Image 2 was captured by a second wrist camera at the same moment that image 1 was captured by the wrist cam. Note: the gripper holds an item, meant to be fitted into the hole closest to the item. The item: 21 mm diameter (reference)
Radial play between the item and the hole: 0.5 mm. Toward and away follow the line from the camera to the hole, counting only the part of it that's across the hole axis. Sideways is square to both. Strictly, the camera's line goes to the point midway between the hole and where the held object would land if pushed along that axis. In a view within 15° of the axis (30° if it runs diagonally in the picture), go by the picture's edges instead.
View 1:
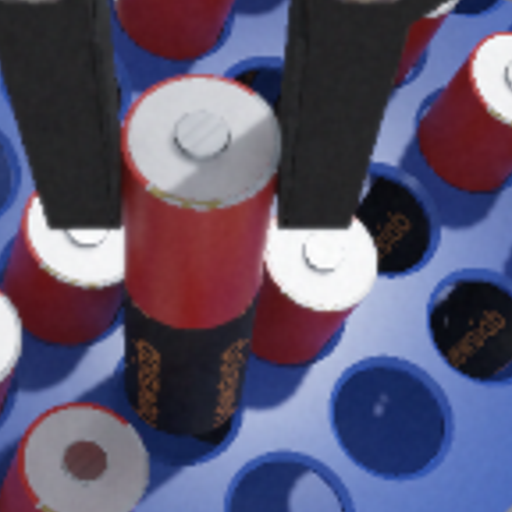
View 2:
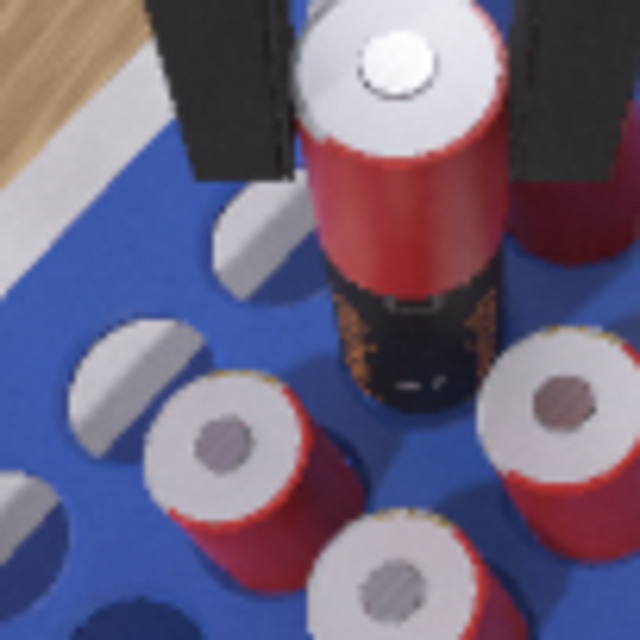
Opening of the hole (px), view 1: (177, 400)
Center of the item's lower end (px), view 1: (183, 382)
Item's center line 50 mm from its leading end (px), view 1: (195, 224)
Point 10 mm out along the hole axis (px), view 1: (191, 379)
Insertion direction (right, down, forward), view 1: [-0.25, 0.26, 0.93]
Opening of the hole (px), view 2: (431, 345)
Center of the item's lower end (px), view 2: (422, 338)
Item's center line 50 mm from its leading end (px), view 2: (406, 162)
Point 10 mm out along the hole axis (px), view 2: (412, 311)
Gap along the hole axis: 0.0050 m
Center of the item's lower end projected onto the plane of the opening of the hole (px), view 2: (431, 354)
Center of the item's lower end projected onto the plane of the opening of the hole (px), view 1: (177, 393)

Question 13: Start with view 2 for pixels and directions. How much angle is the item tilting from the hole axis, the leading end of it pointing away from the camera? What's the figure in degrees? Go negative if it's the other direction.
9

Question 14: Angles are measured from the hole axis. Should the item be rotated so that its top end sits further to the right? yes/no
no

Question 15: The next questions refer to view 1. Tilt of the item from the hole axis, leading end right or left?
Right
